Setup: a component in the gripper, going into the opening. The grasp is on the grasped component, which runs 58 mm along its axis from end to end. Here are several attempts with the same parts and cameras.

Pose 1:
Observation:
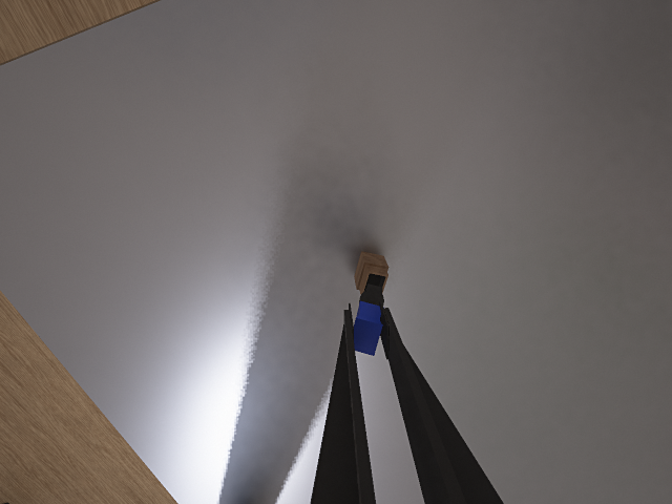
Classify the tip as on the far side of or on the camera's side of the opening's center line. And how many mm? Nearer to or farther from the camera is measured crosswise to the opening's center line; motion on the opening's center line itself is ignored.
Camera's side, 3.3 mm
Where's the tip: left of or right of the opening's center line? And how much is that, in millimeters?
Left, 3.5 mm
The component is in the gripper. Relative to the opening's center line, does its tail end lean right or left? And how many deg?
Left, 11 degrees

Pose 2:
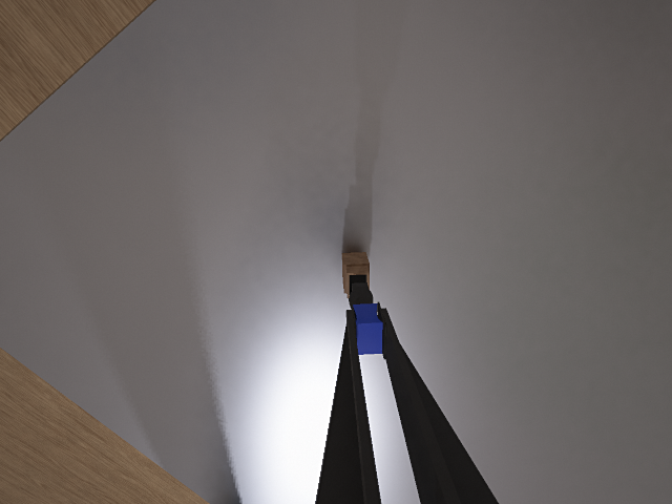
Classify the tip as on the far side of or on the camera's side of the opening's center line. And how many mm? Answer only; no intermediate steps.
0.0 mm
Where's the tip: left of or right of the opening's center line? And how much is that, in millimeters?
0.0 mm
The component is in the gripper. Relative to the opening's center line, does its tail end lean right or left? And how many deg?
0 degrees
